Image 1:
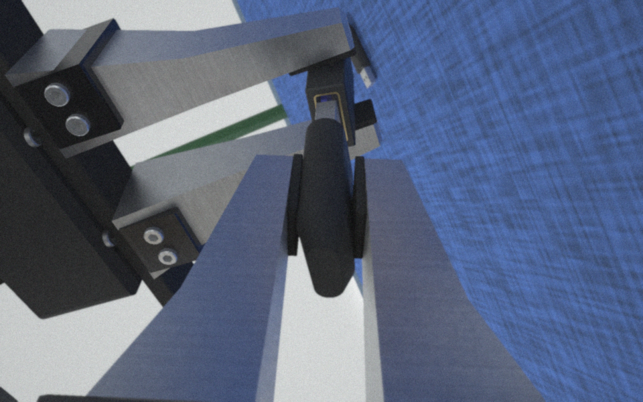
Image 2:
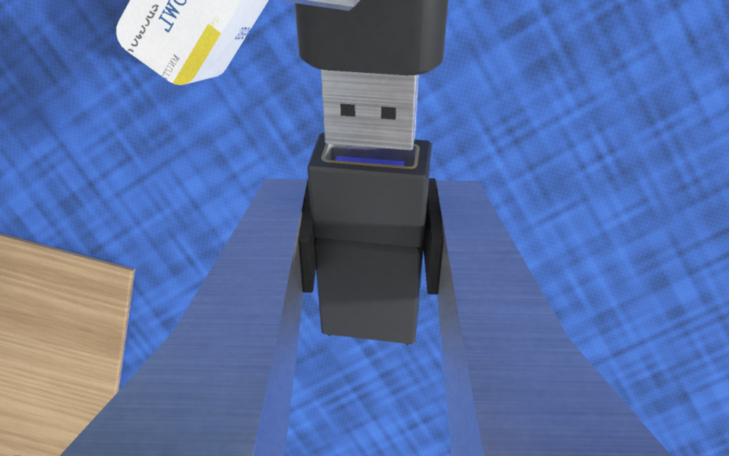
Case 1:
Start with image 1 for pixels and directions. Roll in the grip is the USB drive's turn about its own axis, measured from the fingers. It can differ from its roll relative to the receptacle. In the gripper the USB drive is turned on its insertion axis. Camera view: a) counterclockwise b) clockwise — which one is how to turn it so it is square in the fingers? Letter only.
b

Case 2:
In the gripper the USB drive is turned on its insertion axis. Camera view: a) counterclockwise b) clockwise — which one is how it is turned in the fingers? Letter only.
a
